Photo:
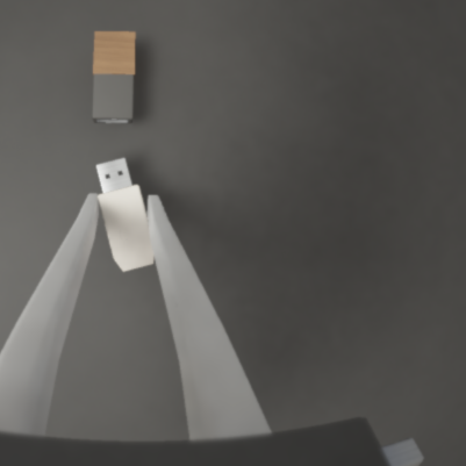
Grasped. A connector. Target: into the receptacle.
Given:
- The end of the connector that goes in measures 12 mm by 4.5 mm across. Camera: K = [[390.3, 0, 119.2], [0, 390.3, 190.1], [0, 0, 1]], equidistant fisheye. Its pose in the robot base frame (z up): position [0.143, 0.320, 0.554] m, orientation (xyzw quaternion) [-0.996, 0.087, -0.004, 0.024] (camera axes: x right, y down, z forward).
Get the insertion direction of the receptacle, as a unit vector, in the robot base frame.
[0.20, 0.98, 0.00]

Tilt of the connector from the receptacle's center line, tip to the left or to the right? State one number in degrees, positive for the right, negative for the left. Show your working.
Tip at (110, 161)
30 mm back along its center line: (129, 233)
If it were straight, that would be at (108, 235)
The difference has a component of 20.4 px to the right
At about 2.47 px/mm, that's 20.4 / 2.47 = 8.3 mm
Its rear end leans asin(8.3 / 30) = 16° that way, so its tip points to the left
Answer: -16

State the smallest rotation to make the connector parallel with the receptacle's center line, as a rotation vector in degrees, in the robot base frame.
[0, 0, -16]

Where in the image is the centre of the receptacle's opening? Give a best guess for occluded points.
(112, 121)

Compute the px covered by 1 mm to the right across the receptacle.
2.3

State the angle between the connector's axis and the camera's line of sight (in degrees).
83

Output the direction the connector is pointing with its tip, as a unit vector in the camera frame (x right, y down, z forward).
[-0.25, -0.97, 0.05]

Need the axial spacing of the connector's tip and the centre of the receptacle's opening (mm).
18.3

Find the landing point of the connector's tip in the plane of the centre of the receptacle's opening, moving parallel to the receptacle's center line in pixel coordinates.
(111, 118)

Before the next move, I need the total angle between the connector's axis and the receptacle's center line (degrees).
16
